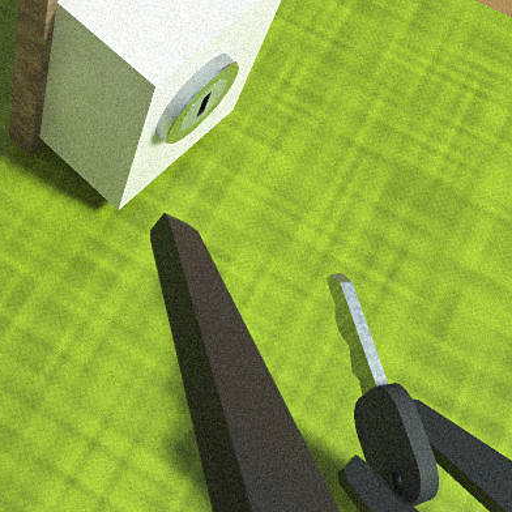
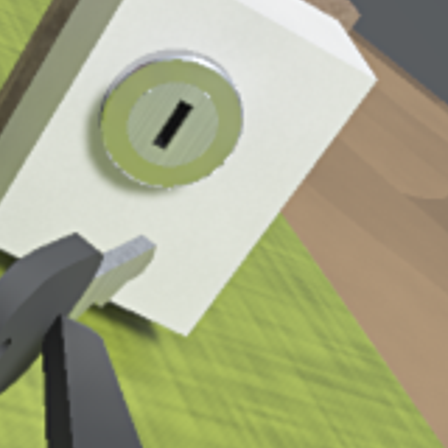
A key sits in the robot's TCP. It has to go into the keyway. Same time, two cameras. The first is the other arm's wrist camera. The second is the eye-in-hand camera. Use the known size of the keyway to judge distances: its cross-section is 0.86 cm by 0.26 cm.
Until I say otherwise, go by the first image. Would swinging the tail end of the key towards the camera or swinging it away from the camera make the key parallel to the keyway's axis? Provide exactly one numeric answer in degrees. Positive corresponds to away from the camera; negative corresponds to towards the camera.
+17

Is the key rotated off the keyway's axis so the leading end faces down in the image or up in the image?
up

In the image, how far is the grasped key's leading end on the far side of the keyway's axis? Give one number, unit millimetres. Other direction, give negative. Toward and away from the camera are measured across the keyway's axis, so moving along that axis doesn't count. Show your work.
The first image: leading end at (334, 275), keyway at (203, 104)
The second image: leading end at (141, 260), keyway at (172, 125)
Let g be the gap along the axis, d the offset away from the first image's camera, and s the offset downward in the first image
s ≈ 9.1 mm
In the first image it looks 42.2 mm out along the axis: 0.97 g + 0.22 d = 42.2
In the second image it looks 15.4 mm out along the axis: 0.42 g + 0.87 d - 0.26 s = 15.4
Solving: g = 43.7 mm, d = -0.7 mm
Answer: -0.7
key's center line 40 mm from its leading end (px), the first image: (404, 476)
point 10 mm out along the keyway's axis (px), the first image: (238, 134)
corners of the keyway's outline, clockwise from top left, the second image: (180, 99), (194, 106), (165, 150), (151, 143)
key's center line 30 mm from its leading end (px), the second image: (34, 316)
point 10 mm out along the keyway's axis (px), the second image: (180, 152)
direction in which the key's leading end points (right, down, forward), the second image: [0.46, -0.26, 0.85]
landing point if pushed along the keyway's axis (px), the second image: (115, 122)
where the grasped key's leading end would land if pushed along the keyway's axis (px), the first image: (174, 136)
